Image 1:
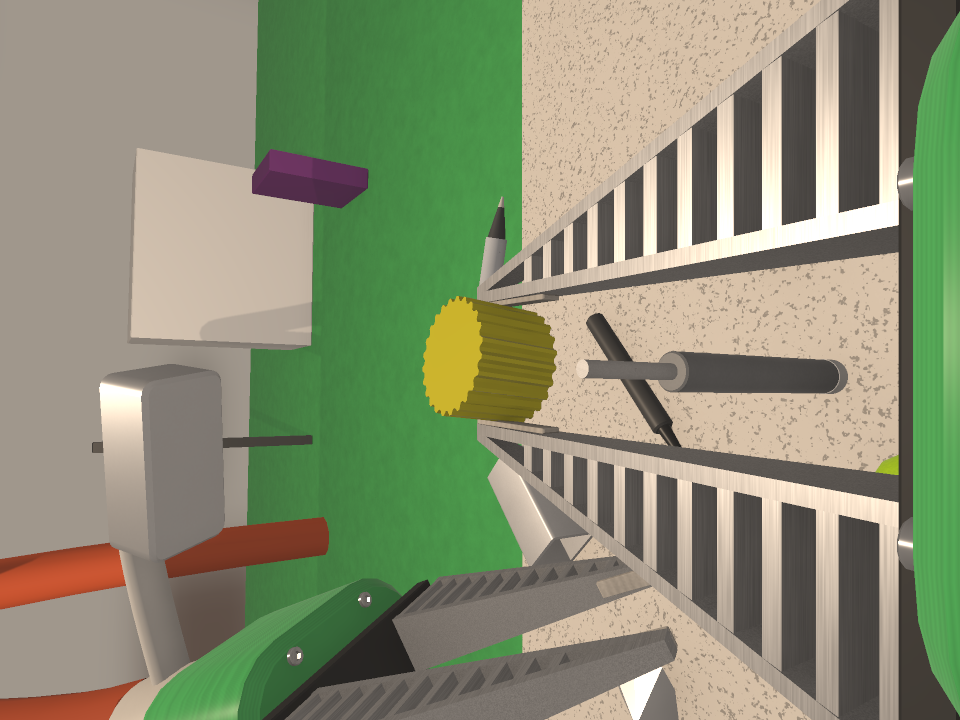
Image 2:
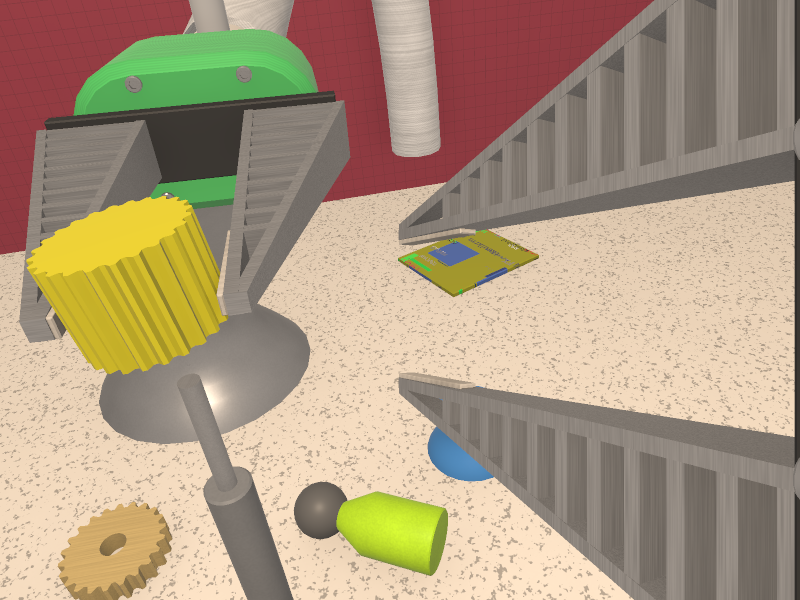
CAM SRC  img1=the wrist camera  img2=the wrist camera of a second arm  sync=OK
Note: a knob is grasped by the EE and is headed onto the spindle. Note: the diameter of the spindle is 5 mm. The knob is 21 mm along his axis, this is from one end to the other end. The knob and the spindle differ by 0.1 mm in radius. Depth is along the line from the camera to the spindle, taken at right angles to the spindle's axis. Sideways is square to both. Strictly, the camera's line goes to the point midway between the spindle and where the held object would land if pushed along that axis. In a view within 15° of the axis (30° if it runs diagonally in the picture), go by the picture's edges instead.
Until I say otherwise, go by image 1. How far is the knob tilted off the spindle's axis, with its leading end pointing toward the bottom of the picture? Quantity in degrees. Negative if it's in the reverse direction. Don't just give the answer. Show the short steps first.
Leading end at (521, 366)
20 mm back along its center line: (453, 356)
If it were straight, that would be at (452, 364)
The difference has a component of 8.7 px toward the top of the picture
At about 4.2 px/mm, that's 8.7 / 4.2 = 2.1 mm
Its rear end leans asin(2.1 / 20) = 6° that way, so its leading end points toward the bottom of the picture
Answer: 6
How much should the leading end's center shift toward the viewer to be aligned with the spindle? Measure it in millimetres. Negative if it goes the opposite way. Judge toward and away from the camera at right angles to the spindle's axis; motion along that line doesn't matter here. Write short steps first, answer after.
Image 1: leading end at (521, 366), spindle at (582, 368)
Image 2: leading end at (160, 325), spindle at (188, 381)
Let g be the gap along the axis, d the offset away from image 1's camera, and s the offset downward in image 1
s ≈ 0.0 mm
In image 1 it looks 15.4 mm out along the axis: 0.76 g + 0.65 d = 15.4
In image 2 it looks 12.3 mm out along the axis: 0.81 g - 0.55 d - 0.2 s = 12.3
Solving: g = 17.4 mm, d = 3.3 mm
Answer: 3.3
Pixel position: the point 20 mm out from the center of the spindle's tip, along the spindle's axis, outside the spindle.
(520, 366)
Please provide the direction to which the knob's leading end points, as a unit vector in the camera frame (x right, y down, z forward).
[0.84, 0.13, 0.52]
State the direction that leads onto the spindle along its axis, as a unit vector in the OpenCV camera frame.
[0.85, 0.03, 0.53]
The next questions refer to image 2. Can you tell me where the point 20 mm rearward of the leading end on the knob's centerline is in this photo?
(113, 236)
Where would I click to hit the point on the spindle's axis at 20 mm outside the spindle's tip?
(159, 305)
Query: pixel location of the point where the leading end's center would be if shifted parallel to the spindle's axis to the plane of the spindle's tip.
(186, 391)
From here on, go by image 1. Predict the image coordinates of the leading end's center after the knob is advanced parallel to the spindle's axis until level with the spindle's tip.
(574, 368)
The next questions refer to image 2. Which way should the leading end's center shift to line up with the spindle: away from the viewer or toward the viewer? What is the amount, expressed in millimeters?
Away, 3.2 mm
